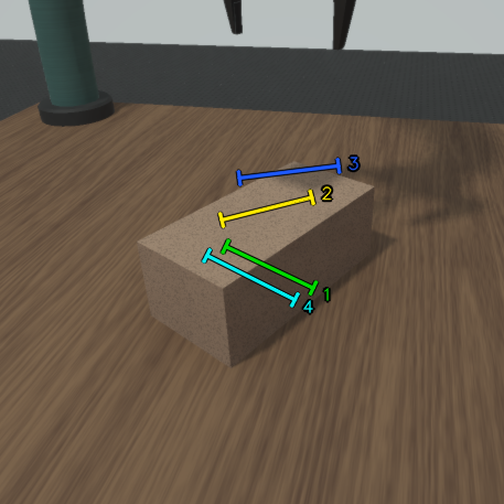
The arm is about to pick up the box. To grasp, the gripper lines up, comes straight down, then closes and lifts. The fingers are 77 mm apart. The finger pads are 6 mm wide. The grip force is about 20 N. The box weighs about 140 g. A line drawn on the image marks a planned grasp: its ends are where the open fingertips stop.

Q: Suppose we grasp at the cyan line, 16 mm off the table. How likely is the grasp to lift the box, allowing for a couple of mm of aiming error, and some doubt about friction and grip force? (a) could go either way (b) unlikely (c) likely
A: c
